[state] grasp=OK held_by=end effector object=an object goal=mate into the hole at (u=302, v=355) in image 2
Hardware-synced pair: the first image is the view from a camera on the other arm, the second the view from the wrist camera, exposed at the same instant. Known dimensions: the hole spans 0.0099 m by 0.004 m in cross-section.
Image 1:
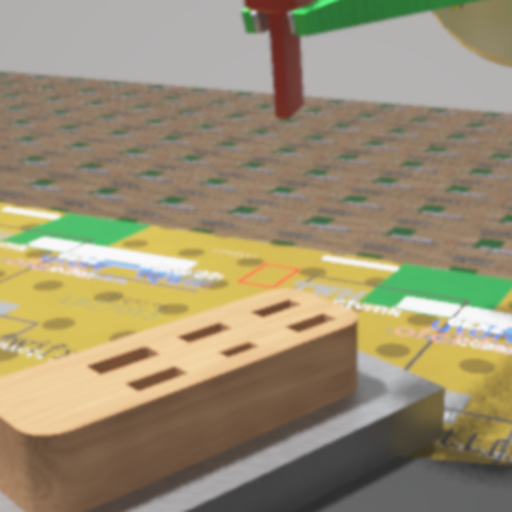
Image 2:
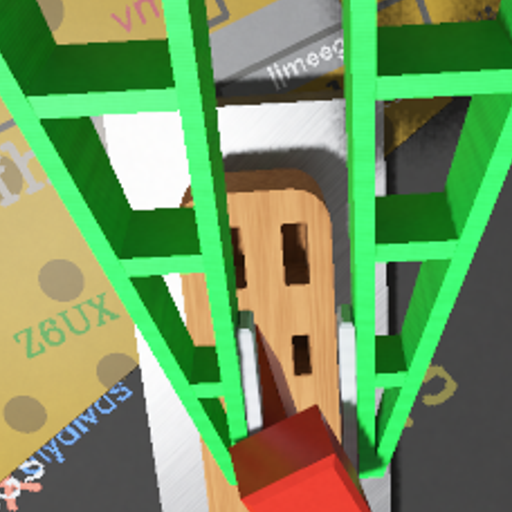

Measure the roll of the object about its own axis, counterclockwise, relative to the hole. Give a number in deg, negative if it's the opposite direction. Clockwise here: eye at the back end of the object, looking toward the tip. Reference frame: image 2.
23
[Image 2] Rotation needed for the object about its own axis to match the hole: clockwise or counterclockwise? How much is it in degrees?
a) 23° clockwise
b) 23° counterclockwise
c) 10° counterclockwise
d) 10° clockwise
a
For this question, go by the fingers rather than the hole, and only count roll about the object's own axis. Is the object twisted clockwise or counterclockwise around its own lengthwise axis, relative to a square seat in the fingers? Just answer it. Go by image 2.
counterclockwise
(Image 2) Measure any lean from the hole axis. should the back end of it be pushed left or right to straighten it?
left
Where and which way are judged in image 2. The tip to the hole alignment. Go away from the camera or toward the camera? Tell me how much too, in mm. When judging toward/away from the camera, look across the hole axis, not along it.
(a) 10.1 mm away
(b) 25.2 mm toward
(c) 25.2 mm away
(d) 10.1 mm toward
c
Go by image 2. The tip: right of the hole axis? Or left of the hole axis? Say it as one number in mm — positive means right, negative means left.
-8.0
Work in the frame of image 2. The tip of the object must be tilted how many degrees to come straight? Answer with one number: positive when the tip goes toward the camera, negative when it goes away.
-11°
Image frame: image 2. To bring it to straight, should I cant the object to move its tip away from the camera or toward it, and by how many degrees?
Tip away from the camera, 11°
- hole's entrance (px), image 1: (239, 348)
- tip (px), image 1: (290, 112)
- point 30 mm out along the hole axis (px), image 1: (235, 231)
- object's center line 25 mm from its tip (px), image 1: (283, 14)
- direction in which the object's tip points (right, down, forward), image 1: [0.04, 0.85, 0.53]
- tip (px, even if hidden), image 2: (258, 348)
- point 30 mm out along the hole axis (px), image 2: (310, 415)
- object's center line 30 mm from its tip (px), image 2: (295, 466)
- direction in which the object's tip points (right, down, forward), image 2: [-0.22, -0.59, 0.78]
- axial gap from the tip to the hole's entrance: 53.4 mm
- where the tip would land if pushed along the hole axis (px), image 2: (255, 251)
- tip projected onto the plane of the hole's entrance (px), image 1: (292, 312)
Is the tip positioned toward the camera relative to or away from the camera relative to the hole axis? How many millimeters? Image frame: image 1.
away, 22.6 mm
